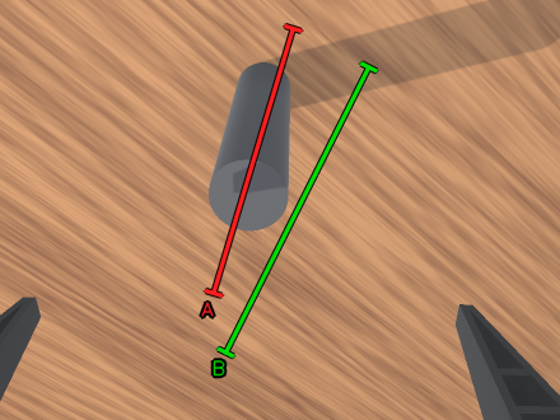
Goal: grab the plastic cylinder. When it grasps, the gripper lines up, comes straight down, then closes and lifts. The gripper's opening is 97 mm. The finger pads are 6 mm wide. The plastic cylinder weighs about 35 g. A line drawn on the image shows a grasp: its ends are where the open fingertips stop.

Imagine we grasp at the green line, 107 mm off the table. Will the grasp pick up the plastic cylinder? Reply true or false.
false
